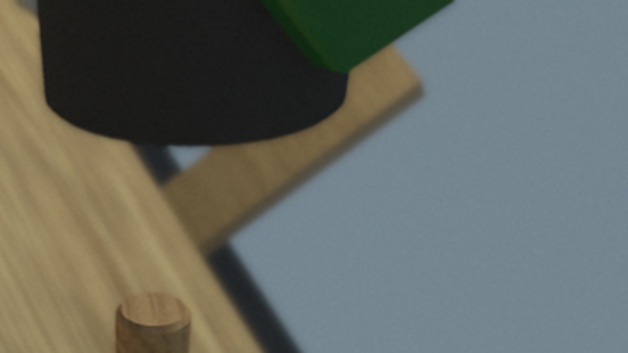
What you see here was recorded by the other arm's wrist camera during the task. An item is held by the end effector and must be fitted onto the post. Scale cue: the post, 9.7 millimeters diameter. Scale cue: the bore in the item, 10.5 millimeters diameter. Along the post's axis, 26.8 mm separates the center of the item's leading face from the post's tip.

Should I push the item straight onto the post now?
Not yet. Swing the item's rear end 2° away from the camera, pivoting on its leading end. Shift the item 3.5 mm left and 0.9 mm away from the camera. Then slide it straight on.

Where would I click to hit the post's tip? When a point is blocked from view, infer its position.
(153, 308)

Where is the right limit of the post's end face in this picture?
(186, 309)

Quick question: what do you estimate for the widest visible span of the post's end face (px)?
65 px

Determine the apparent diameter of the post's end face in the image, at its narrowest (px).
34 px

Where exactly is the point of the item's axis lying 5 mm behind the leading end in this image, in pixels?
(193, 47)

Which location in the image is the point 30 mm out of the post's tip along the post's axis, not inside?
(159, 62)

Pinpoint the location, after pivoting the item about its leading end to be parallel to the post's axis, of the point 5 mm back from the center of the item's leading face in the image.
(194, 46)

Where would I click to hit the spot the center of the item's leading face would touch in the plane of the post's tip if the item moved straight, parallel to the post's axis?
(181, 312)

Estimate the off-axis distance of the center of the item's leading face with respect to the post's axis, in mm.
3.6 mm
